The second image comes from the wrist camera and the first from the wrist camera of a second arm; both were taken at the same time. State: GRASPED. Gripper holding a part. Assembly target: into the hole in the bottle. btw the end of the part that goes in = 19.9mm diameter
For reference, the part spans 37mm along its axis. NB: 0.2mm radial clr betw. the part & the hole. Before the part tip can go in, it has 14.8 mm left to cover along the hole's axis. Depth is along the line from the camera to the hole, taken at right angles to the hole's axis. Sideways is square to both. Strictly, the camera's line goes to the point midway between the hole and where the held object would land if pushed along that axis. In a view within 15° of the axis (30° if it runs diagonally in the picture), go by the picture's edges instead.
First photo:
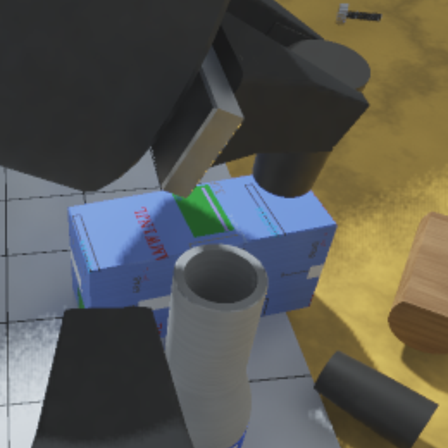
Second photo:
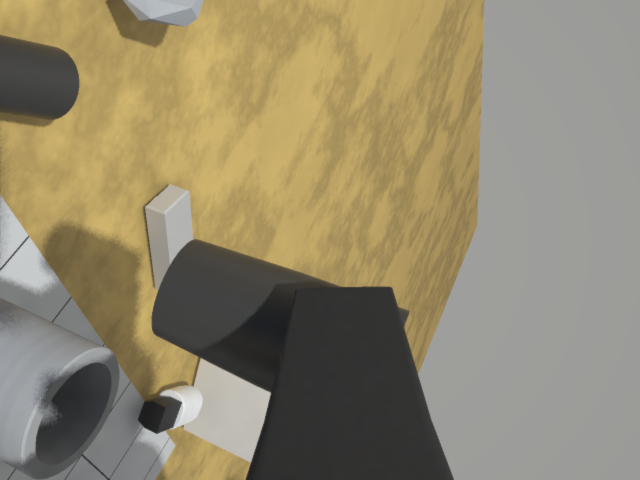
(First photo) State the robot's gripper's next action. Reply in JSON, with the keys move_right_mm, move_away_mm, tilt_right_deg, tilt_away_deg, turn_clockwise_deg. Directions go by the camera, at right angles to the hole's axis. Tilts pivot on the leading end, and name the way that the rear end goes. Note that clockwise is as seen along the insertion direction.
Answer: {"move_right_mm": -10.9, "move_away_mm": -29.7, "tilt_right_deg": -6, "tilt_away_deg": 4, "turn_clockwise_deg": 0}

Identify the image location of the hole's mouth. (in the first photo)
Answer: [220, 275]

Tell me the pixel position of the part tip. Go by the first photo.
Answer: [282, 176]

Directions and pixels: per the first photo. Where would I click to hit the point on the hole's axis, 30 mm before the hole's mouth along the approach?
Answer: [235, 192]

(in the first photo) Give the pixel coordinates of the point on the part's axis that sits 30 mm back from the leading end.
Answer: [316, 89]

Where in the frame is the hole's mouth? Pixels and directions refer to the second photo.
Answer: [75, 413]

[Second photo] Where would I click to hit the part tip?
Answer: [178, 287]

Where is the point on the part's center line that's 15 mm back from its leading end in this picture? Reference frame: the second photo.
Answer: [259, 320]

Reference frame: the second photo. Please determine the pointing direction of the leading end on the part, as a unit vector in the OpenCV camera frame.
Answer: [-0.92, -0.35, 0.17]

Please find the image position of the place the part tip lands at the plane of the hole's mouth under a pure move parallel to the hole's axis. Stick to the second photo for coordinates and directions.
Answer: [107, 257]

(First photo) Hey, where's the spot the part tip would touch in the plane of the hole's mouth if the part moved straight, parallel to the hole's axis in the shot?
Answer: [273, 214]

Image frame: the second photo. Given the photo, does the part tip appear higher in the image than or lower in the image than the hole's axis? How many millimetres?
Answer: Higher, 27.0 mm

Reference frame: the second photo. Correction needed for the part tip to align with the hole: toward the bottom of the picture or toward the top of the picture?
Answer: Down

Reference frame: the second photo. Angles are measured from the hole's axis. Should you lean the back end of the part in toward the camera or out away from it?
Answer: toward
